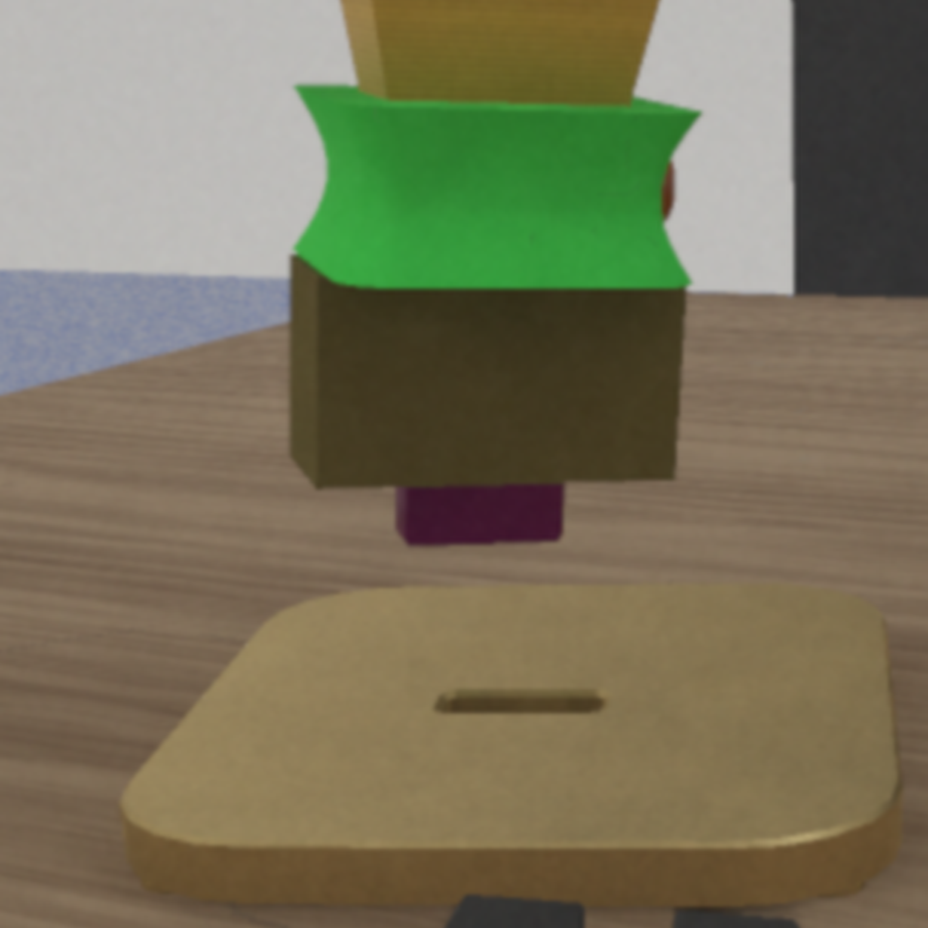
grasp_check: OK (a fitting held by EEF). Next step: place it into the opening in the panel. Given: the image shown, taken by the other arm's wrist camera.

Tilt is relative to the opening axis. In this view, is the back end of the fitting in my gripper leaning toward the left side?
No
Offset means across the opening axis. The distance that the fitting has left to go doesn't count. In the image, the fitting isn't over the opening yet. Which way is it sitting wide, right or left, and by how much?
Left, 2.9 mm
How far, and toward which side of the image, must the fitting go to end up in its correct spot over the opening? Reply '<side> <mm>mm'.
right 2.9mm
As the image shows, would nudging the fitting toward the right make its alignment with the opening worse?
No
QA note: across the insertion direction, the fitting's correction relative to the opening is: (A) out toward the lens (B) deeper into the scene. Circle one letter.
B
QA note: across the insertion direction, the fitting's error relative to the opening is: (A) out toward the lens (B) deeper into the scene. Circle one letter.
A
